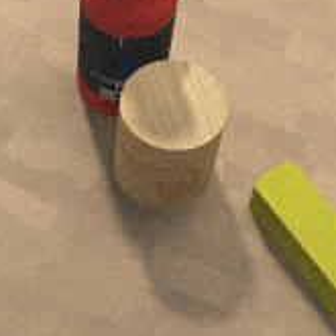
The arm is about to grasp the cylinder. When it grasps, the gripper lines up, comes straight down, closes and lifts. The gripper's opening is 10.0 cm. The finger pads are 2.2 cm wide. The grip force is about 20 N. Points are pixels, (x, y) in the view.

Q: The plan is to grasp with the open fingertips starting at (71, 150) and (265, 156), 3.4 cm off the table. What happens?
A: It's held firmly, and lifts cleanly.
